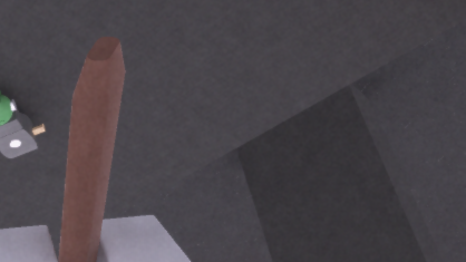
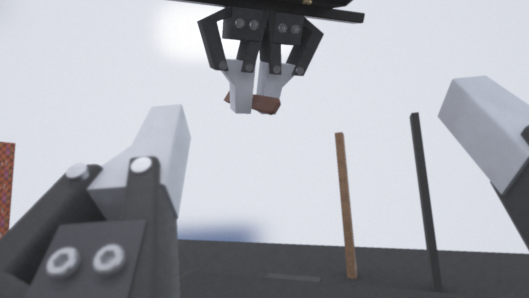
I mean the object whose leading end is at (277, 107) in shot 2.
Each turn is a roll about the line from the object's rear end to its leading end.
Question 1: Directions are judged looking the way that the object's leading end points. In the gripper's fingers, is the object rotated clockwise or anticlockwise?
Anticlockwise
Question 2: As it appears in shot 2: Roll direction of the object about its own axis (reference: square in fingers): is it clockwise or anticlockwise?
Clockwise
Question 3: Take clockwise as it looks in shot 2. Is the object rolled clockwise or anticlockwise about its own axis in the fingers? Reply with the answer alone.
Clockwise
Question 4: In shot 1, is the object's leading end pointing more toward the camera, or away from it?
Toward
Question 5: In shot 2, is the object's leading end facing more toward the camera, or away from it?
Toward
